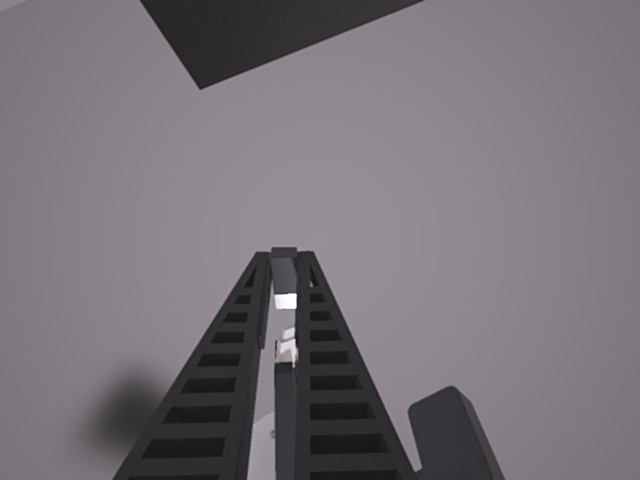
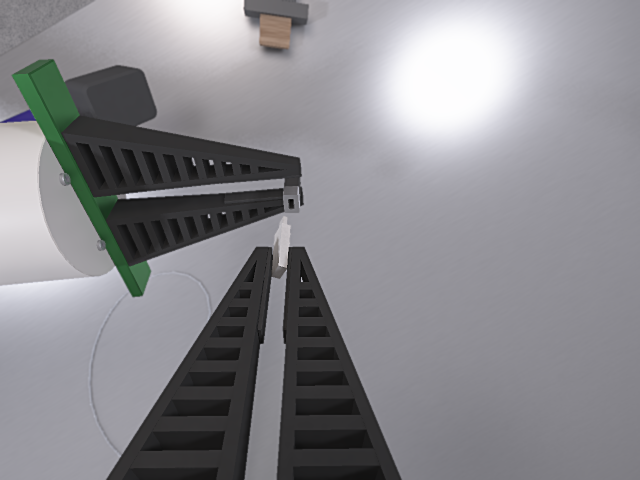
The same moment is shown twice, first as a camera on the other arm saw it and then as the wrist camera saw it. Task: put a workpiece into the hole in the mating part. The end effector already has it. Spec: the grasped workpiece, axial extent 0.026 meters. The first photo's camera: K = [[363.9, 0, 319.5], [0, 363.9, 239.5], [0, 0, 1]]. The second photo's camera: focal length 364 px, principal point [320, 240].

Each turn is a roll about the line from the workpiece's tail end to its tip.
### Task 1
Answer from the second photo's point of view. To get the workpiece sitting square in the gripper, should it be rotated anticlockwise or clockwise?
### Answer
anticlockwise
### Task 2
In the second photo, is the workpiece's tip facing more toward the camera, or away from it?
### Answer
away
